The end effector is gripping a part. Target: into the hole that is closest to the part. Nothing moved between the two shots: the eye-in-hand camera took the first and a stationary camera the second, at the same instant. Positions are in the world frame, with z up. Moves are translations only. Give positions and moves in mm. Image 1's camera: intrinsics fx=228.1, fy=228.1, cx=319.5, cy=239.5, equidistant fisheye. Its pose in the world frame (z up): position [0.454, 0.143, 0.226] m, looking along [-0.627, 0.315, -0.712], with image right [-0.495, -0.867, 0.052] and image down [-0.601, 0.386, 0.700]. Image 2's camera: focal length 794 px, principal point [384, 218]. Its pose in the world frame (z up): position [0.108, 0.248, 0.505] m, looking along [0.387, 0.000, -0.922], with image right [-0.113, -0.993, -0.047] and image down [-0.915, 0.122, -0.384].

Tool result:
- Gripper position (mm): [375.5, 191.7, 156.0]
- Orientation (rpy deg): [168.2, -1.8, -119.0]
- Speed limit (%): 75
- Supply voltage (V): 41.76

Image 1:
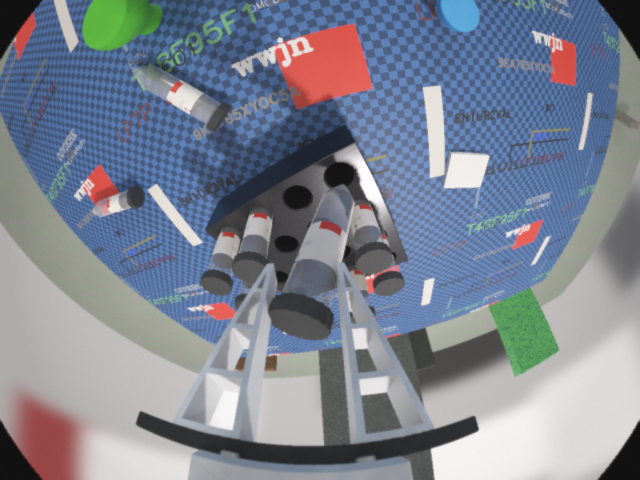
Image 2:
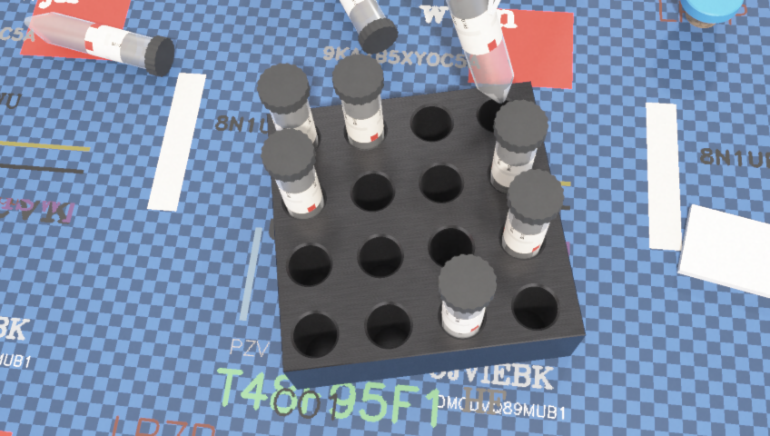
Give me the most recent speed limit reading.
75%
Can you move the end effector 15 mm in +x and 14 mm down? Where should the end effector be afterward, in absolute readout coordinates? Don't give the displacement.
[390.5, 191.7, 142.0]
